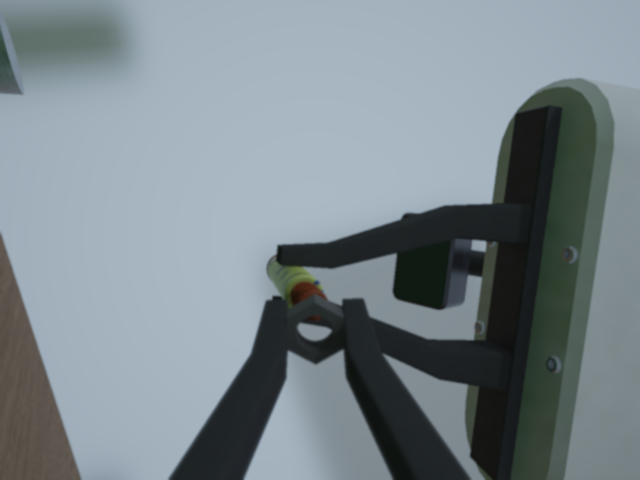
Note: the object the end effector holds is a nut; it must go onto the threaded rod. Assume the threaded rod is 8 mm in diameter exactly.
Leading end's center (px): (315,323)
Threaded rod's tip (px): (314,306)
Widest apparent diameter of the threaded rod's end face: 32 px
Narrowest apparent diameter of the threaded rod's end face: 30 px
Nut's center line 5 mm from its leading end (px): (315,331)
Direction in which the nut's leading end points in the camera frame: [-0.01, -0.19, 0.98]
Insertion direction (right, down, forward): [-0.21, -0.10, 0.97]
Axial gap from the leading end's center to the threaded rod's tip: 3 mm
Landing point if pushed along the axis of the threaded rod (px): (312,320)
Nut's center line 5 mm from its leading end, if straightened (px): (319,329)
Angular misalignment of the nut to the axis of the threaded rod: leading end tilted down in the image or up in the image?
Up
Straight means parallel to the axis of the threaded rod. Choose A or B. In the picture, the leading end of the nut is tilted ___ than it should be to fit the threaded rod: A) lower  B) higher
B
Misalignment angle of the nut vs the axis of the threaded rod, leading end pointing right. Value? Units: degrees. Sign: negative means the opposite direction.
12
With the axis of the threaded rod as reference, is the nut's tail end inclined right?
No
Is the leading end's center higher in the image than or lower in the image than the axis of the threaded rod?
Lower
